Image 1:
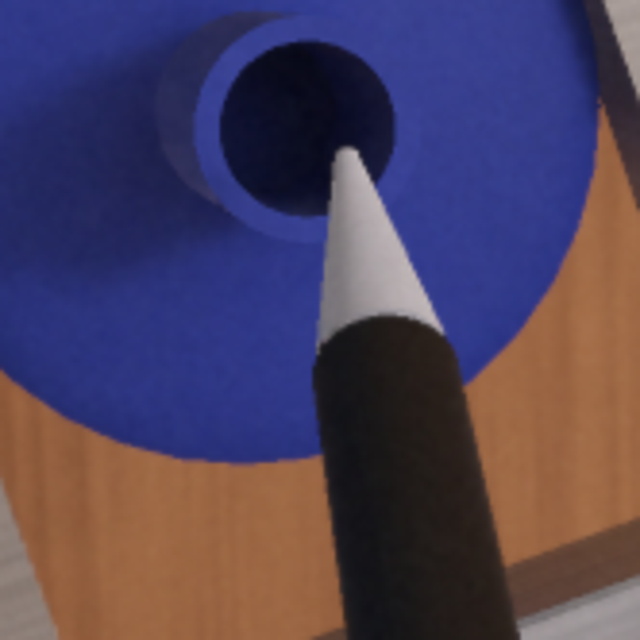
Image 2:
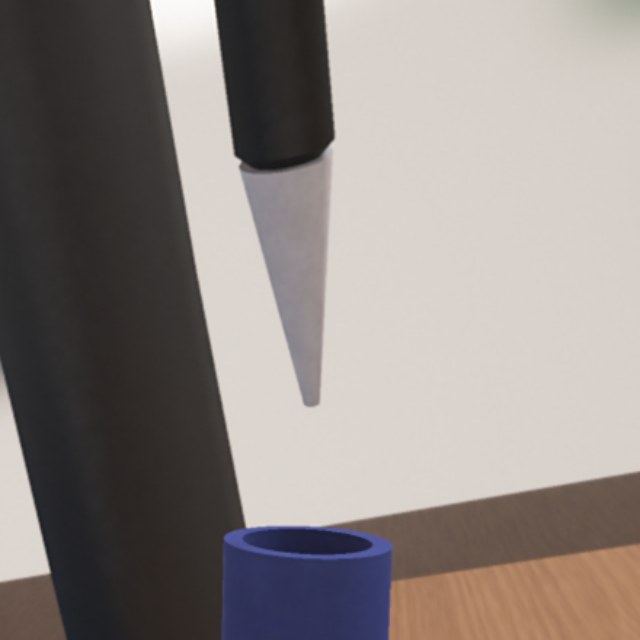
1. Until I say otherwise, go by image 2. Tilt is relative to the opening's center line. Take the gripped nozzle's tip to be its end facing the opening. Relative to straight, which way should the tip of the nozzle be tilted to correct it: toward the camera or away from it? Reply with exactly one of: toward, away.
toward
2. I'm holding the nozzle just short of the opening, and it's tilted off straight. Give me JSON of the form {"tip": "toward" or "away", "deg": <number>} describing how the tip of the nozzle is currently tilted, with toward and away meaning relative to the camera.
{"tip": "away", "deg": 25}
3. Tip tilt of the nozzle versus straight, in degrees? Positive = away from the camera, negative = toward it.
+25°
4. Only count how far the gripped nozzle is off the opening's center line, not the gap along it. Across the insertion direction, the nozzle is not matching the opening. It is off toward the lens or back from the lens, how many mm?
Toward the lens, 1 mm.
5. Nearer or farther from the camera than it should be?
nearer
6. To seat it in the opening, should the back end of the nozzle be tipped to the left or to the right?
right
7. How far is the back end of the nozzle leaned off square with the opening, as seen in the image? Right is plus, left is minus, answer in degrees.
-7°
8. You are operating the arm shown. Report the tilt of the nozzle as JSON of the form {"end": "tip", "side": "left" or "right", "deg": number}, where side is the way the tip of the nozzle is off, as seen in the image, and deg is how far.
{"end": "tip", "side": "right", "deg": 7}
